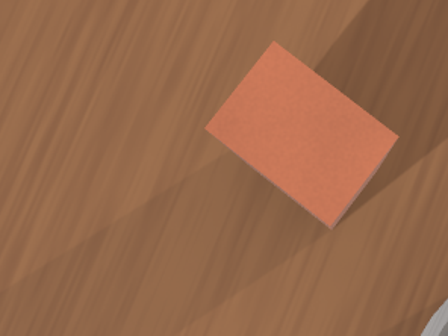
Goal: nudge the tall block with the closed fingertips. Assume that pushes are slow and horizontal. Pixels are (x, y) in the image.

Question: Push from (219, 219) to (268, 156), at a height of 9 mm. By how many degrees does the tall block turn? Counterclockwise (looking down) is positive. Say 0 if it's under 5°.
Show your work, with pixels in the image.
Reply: In the image, it goes mostly up.
The center of mass is at (308, 155). Projected to the push's height, it's at (312, 167).
The push's line passes left of the center of mass.
Pushing up, left of the center of mass, turns it clockwise.
Answer: -16
